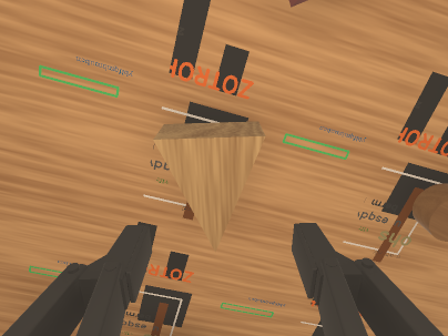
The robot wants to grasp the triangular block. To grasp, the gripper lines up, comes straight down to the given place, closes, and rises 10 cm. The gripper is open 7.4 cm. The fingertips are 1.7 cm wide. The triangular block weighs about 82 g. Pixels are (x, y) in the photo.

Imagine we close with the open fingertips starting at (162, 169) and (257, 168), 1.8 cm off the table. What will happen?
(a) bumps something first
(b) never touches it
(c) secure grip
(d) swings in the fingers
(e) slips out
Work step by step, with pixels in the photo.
Way in: clear.
The fingers overlap it by 2.0 cm from their tips.
Width at the pads: 5.5 cm
Once gripped, the pads press on it about 20° from head-on.
Weight: about 82 g
Center of mass: (212, 169), 0.0 cm horizontally from the middle of where it's gripped
The pads can hold that.
Answer: c
